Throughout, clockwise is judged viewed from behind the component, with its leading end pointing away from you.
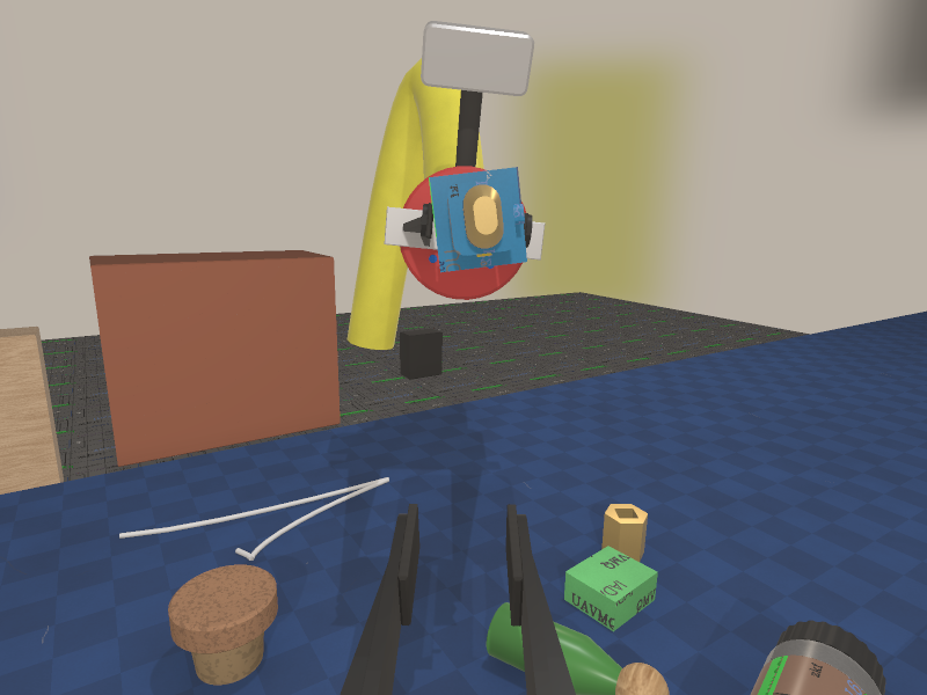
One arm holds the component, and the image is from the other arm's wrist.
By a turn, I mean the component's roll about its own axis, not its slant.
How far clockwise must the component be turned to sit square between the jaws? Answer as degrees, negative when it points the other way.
-12
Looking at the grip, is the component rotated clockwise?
yes
